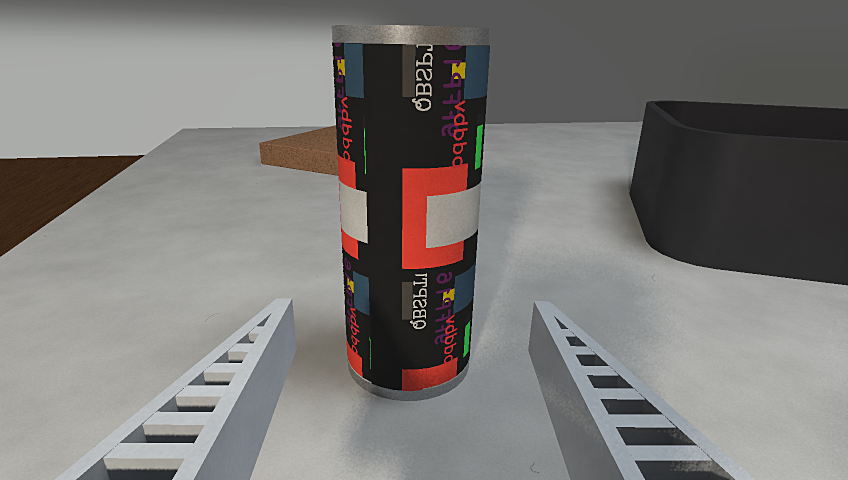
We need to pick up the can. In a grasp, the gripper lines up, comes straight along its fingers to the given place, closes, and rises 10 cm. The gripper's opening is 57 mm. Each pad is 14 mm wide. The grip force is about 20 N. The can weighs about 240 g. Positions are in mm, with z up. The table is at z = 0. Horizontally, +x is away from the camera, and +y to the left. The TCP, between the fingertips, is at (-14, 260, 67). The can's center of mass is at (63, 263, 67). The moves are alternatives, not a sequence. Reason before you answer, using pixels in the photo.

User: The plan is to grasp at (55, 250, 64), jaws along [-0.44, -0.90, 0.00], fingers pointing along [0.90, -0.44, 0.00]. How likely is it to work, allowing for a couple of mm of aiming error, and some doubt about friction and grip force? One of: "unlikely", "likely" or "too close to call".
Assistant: Open fingertips: (377, 219) and (516, 246)
Their height above the table: 64 mm
Way in: a finger hits the can at (347, 217).
Answer: unlikely

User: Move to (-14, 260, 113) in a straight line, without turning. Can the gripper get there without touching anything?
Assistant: Path of the gripper's tip: (413, 325) to (415, 132)
Height above the table: 67 mm to 113 mm
Nothing is in the way.
Answer: Yes
